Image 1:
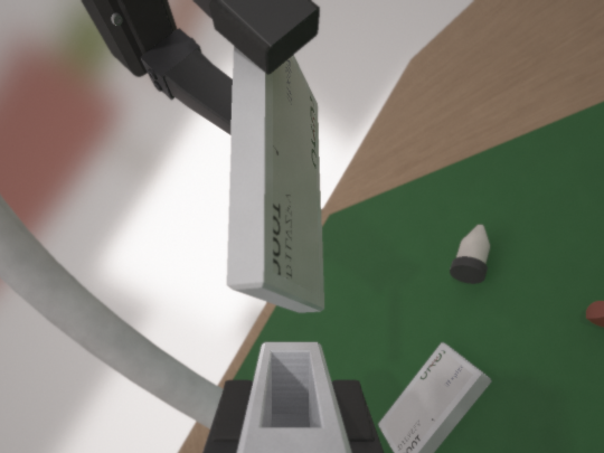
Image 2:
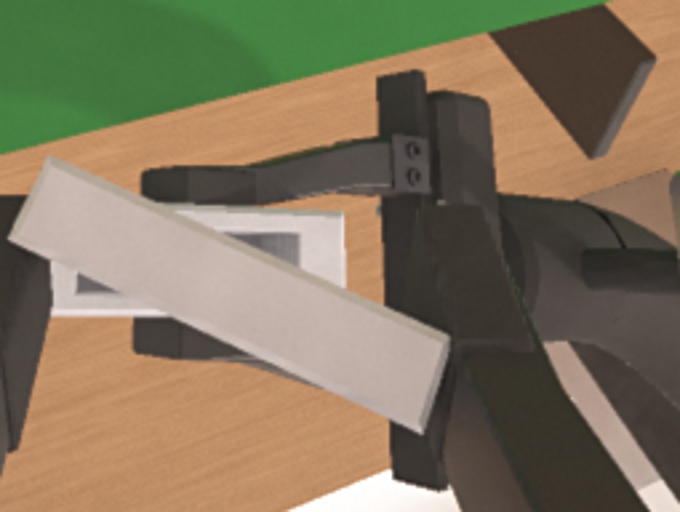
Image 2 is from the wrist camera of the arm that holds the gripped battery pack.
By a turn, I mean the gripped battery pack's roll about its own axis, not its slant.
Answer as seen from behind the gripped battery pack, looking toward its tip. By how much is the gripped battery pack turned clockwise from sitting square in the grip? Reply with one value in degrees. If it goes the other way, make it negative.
22
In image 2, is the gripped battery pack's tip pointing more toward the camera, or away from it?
away
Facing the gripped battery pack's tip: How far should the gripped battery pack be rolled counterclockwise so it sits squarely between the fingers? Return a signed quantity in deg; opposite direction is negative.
-22
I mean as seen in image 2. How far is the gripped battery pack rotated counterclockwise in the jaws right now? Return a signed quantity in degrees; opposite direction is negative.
-22
